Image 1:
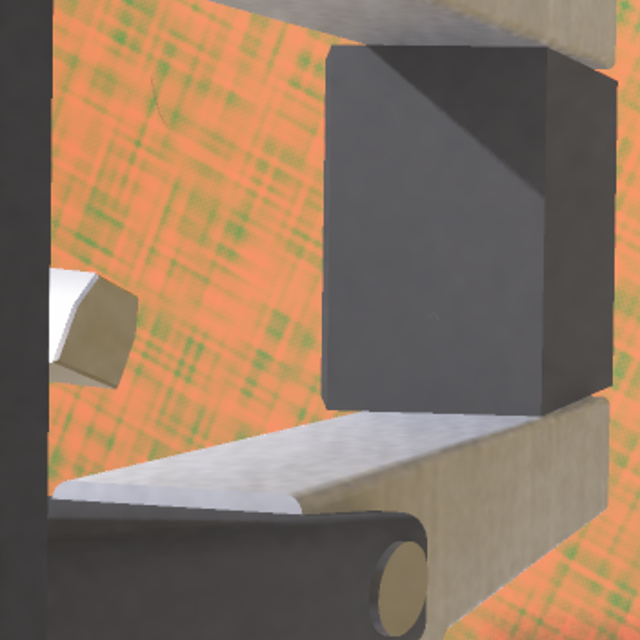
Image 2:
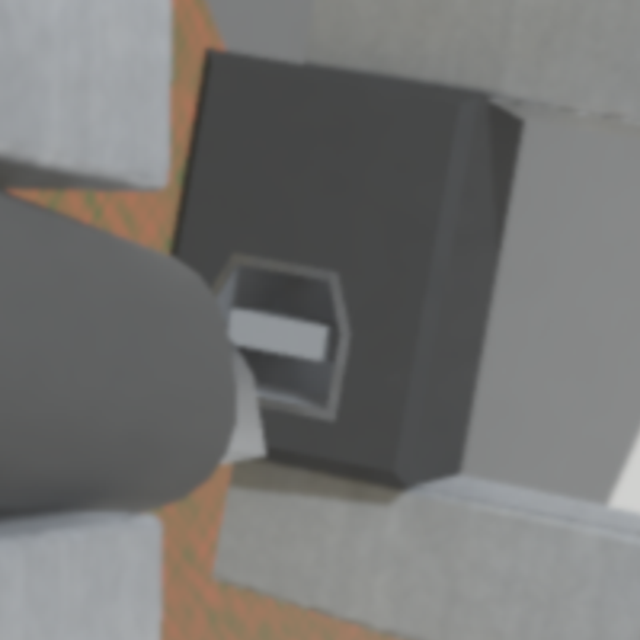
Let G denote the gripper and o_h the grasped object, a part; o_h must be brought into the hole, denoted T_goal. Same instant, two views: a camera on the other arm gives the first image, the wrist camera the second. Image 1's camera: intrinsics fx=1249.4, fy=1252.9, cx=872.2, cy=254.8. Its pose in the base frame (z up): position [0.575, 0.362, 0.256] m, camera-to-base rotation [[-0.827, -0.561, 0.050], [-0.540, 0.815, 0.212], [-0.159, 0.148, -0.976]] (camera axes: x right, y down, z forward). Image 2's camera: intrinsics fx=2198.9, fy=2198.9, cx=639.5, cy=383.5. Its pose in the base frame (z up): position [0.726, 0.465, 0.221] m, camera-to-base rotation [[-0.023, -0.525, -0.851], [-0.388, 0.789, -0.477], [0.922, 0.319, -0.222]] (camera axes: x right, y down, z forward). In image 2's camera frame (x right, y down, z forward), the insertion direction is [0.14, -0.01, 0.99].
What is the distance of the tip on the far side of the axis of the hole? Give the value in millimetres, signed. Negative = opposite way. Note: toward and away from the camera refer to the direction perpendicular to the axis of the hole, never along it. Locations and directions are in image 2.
-1.6

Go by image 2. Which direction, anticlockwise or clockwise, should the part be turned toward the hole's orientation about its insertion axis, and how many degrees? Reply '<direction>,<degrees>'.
clockwise,21
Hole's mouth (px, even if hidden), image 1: (382, 289)
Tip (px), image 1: (104, 330)
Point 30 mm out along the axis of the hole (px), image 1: (11, 280)
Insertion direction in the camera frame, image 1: [1.00, 0.02, -0.06]
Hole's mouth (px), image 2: (272, 334)
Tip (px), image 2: (185, 402)
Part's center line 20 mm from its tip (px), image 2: (40, 373)
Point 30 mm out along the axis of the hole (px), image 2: (89, 328)
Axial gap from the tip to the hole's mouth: 20.7 mm
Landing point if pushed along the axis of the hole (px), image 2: (297, 396)
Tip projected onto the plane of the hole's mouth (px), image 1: (368, 337)
